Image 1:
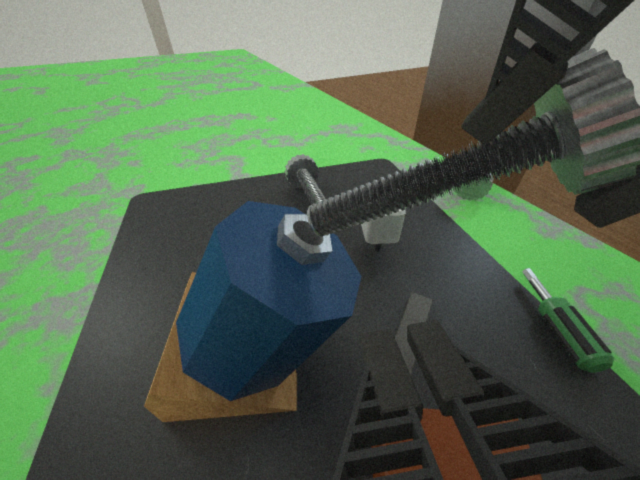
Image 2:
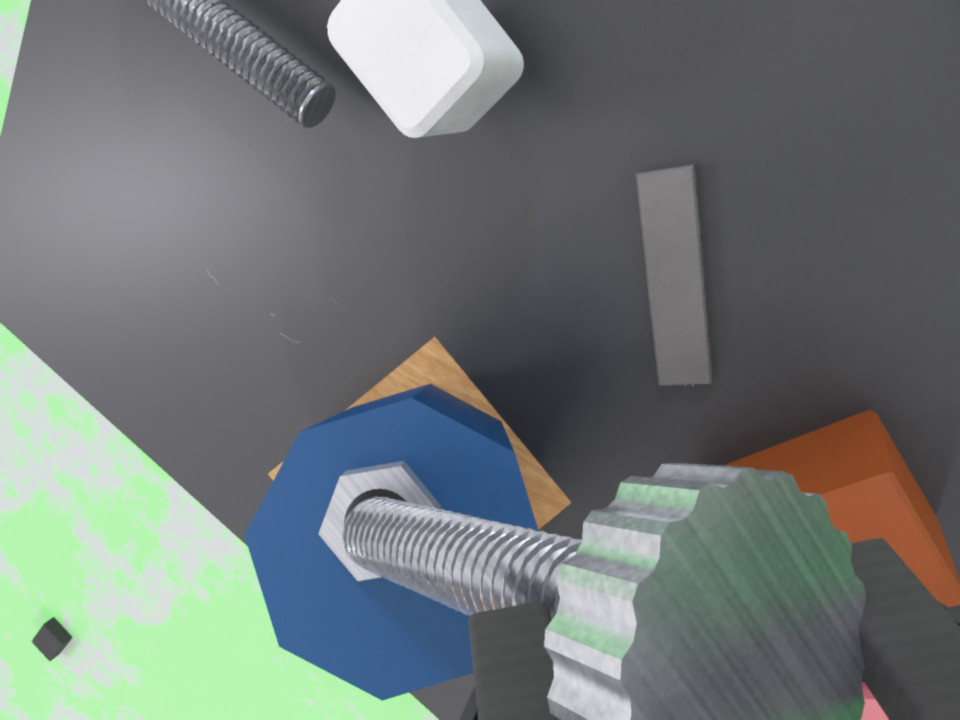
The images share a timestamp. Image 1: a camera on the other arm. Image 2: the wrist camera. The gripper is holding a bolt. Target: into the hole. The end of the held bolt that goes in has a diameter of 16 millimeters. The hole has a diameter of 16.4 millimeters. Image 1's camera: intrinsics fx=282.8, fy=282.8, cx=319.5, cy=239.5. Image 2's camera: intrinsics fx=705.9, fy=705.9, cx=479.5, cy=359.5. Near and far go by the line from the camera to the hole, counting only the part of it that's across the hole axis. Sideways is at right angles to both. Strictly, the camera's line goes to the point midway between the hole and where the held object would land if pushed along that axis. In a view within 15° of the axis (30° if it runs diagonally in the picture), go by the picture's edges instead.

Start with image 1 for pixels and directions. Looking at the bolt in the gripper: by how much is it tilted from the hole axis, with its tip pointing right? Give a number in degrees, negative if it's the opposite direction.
-31.0
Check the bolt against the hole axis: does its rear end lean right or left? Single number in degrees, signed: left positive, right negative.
-31.0
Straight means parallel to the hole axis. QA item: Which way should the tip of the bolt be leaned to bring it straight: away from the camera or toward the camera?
The tip should be leaned 3.6° toward the camera.
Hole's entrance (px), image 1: [308, 232]
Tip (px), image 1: [316, 221]
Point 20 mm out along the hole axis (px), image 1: [329, 201]
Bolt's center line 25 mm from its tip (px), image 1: [365, 203]
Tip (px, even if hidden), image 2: [374, 532]
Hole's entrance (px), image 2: [379, 523]
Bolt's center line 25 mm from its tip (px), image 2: [425, 549]
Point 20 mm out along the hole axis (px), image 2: [366, 547]
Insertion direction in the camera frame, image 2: [-0.01, -0.01, 1.00]
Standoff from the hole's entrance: 7.8 mm
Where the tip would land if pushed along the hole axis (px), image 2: [379, 523]
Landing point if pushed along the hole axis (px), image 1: [308, 232]
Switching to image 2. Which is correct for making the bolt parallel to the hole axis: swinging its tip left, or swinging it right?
Right
